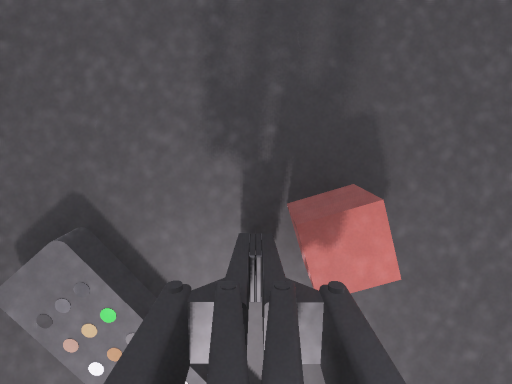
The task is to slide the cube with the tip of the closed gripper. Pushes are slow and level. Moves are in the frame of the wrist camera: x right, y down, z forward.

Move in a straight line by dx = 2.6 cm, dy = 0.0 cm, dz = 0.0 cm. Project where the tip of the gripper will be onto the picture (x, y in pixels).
[311, 253]

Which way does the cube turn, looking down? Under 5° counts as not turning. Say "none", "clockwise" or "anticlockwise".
anticlockwise

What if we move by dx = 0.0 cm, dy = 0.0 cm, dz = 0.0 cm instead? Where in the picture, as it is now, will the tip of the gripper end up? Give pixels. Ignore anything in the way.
[255, 253]
